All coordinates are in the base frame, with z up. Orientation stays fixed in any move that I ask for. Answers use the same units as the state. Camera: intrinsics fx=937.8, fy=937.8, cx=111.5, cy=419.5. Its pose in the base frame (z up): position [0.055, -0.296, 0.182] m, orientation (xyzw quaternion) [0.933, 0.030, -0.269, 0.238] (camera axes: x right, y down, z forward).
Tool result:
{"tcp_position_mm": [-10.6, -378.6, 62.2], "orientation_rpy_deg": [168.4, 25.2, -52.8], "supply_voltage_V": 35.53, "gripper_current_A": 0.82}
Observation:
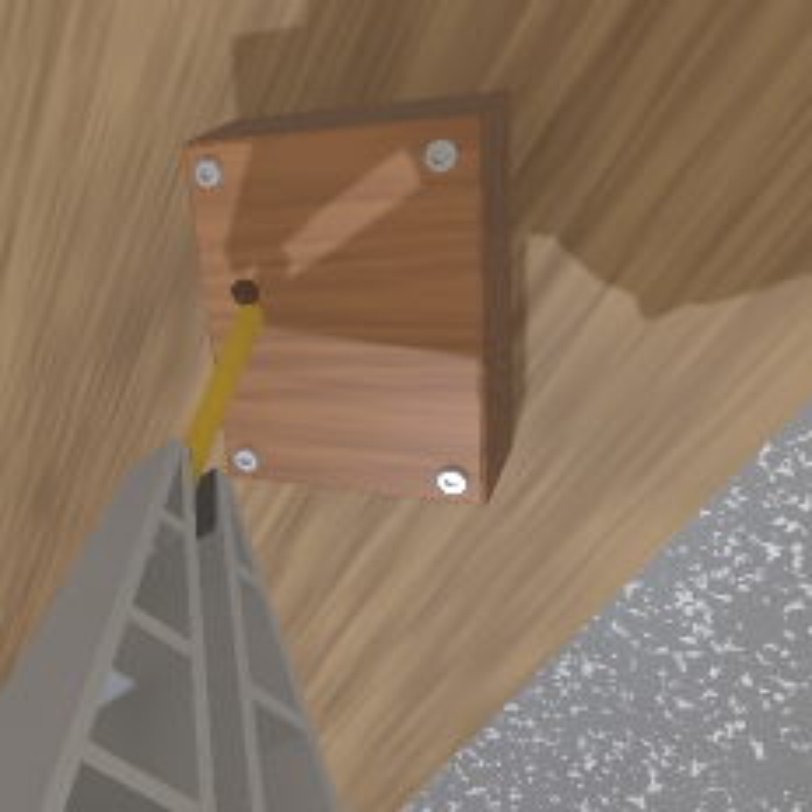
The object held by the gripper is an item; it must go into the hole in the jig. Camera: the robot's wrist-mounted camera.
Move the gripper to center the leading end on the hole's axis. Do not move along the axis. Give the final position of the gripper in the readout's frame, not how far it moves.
[-14.8, -377.7, 62.2]
